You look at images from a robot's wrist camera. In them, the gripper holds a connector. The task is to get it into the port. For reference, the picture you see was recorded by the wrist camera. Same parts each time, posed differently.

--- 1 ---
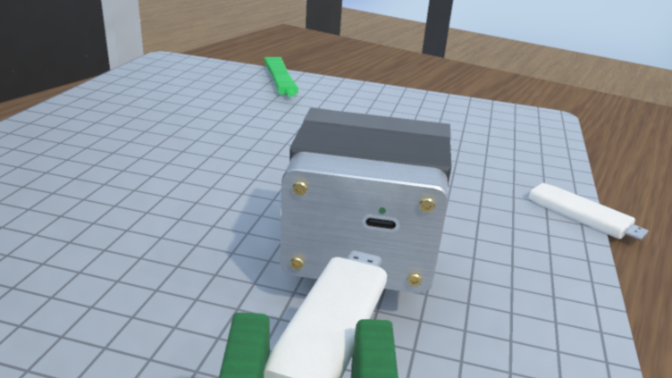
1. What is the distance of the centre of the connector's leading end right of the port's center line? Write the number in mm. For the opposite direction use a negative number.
-2
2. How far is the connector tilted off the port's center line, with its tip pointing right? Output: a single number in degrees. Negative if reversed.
+10.5
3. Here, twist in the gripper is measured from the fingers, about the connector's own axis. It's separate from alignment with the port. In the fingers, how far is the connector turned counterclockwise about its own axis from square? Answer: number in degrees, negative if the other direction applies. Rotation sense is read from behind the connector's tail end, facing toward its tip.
-0.4
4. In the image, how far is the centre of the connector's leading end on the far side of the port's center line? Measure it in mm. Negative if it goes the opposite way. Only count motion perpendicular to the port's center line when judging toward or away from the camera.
0
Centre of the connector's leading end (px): [366, 257]
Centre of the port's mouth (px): [380, 223]
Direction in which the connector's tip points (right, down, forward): [0.31, -0.44, 0.84]
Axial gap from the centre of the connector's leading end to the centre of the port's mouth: 18 mm

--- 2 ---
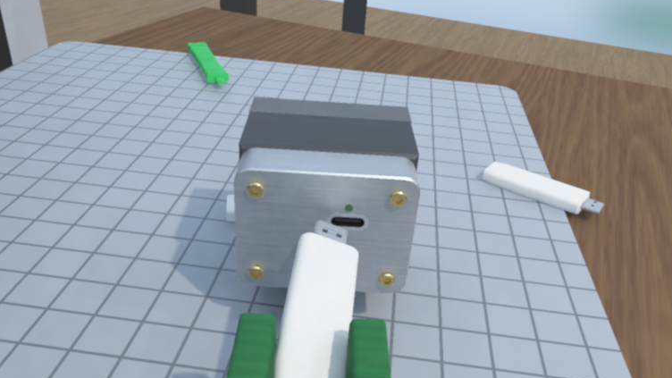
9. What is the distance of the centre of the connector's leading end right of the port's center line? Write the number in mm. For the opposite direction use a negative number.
-4
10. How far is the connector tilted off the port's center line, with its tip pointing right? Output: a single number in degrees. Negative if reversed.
+5.4
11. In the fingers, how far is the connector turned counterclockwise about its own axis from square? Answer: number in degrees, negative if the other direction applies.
-17.3
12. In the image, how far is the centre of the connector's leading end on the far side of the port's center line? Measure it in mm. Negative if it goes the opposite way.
-1
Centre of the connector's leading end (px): [331, 227]
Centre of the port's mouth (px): [347, 221]
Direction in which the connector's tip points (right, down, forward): [0.10, -0.66, 0.75]
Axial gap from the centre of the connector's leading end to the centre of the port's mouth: 4 mm

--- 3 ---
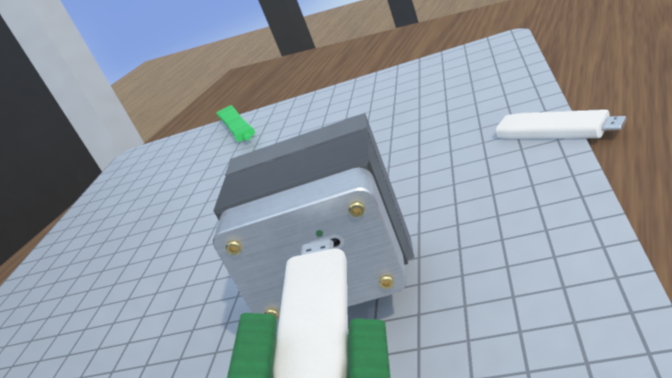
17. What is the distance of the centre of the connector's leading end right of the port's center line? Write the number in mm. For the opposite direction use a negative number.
-2
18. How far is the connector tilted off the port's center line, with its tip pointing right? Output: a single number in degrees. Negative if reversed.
0.0
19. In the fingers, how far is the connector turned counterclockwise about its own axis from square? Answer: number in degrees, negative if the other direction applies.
+17.9
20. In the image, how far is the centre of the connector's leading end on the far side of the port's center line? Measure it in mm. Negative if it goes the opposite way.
-5
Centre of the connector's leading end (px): [317, 245]
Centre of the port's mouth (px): [325, 245]
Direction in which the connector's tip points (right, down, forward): [0.00, -0.52, 0.85]
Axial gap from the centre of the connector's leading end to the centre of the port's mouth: 8 mm

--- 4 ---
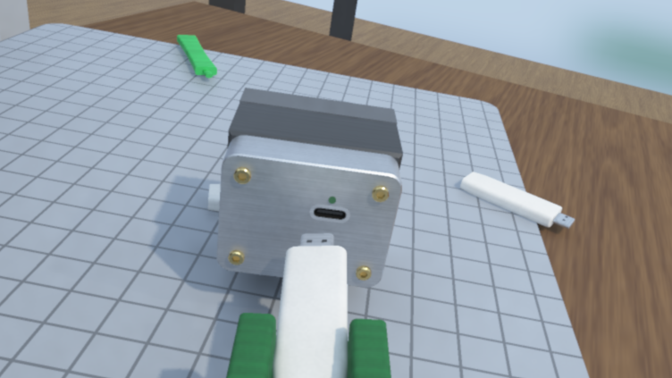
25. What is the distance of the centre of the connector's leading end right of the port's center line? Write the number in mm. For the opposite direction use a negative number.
-3
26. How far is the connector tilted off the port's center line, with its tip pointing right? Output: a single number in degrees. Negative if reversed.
0.0
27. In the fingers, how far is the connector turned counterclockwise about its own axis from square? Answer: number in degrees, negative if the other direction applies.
+5.4
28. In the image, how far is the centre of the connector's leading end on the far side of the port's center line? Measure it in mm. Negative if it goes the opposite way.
+2
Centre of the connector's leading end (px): [317, 236]
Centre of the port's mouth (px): [329, 213]
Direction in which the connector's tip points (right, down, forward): [0.00, -0.59, 0.81]
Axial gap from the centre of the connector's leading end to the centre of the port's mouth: 8 mm

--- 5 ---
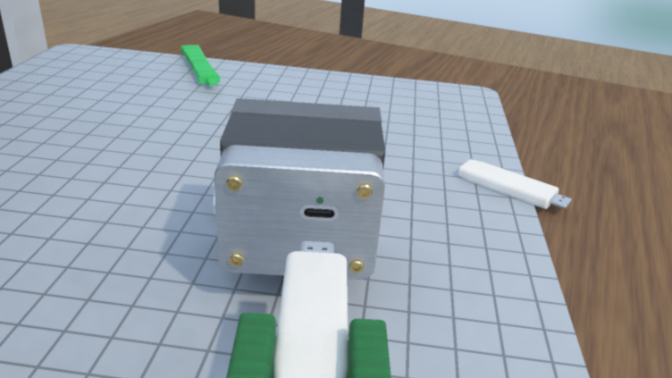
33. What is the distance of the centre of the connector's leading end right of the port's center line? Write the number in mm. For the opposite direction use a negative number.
0
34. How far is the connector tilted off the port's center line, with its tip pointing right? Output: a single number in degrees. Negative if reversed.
0.0
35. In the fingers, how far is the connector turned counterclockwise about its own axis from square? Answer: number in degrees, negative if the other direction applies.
0.0
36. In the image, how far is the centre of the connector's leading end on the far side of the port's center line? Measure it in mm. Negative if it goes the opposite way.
0
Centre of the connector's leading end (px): [317, 245]
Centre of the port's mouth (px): [319, 213]
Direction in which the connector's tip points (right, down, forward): [0.00, -0.52, 0.85]
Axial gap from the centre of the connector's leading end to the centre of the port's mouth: 16 mm

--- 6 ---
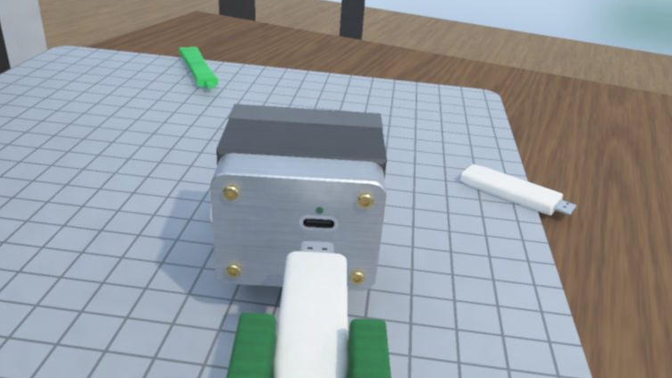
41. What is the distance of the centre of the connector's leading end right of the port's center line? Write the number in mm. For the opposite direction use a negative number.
0
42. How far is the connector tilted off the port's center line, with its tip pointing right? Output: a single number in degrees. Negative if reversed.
0.0
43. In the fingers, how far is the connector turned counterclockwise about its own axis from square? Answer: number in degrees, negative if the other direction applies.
0.0
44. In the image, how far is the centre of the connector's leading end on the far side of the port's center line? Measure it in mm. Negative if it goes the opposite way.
0
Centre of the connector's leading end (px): [317, 245]
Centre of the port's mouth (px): [318, 223]
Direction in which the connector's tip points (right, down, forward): [0.00, -0.52, 0.85]
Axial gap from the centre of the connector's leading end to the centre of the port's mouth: 10 mm

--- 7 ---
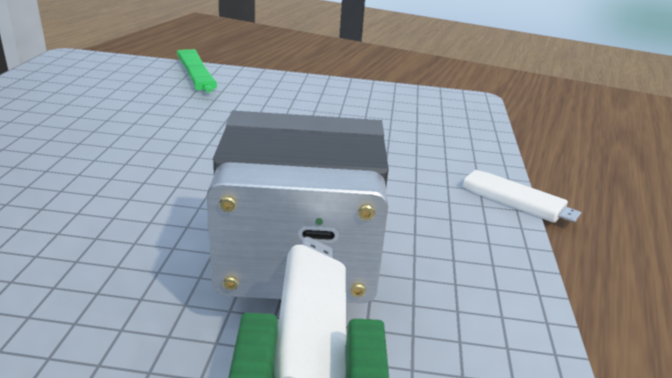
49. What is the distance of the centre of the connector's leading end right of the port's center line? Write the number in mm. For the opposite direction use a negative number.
0
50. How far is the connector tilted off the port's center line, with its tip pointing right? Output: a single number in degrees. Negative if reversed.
0.0
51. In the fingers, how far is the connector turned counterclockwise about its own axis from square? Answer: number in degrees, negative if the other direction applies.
-25.5
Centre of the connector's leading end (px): [317, 245]
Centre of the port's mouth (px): [318, 234]
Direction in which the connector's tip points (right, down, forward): [0.00, -0.52, 0.85]
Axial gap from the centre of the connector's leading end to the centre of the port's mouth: 5 mm

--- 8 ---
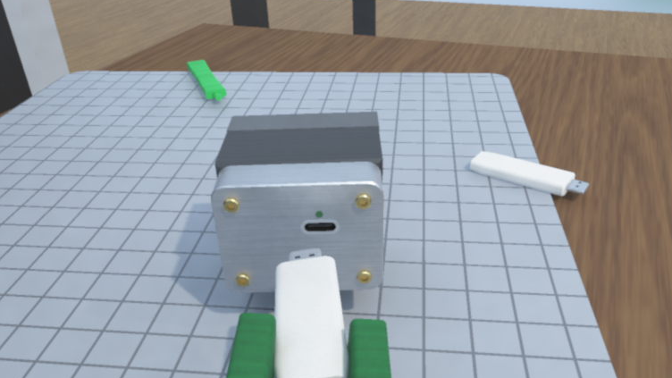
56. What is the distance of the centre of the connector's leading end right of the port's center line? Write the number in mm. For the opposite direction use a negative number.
-3
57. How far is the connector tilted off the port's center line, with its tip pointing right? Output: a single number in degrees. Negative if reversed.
-4.4
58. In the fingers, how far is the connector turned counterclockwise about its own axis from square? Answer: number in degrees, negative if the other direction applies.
+11.1
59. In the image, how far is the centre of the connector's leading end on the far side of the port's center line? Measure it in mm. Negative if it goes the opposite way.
+1
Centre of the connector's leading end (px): [305, 253]
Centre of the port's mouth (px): [320, 227]
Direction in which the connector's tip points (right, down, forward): [-0.08, -0.46, 0.88]
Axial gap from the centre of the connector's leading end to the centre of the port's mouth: 12 mm
